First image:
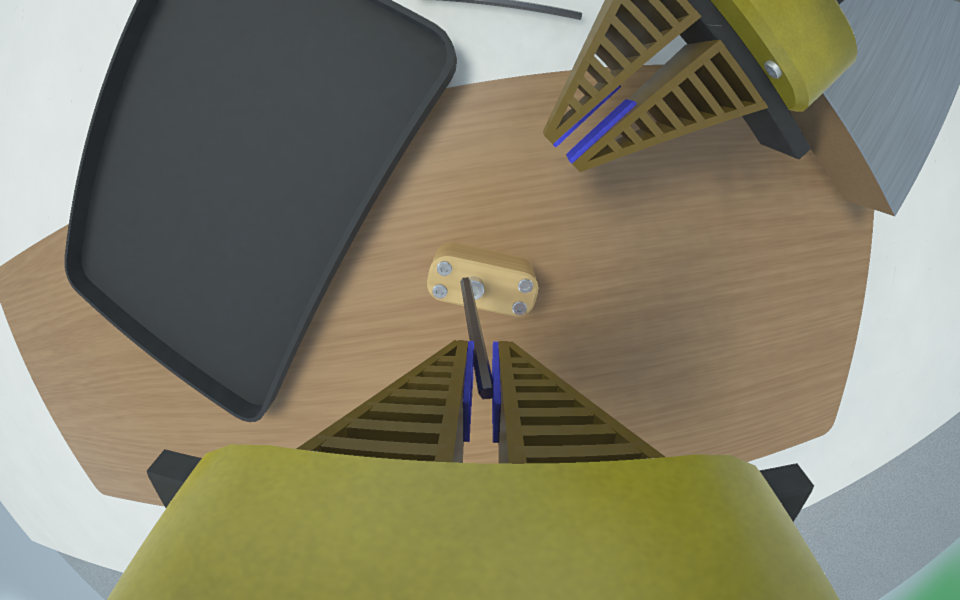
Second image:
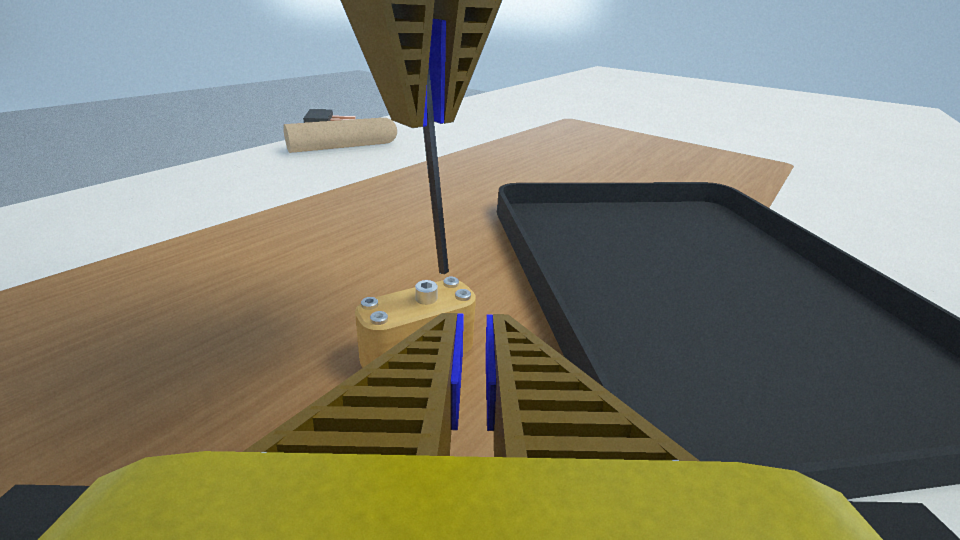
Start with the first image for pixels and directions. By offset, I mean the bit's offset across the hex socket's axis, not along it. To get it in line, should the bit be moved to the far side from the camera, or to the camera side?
To the far side from the camera, 5.8 mm.
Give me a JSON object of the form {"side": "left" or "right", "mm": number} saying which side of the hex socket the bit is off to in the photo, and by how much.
{"side": "left", "mm": 3.2}
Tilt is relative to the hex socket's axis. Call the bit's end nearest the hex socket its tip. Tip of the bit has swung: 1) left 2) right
1
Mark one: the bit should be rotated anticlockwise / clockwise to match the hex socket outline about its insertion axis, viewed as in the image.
clockwise
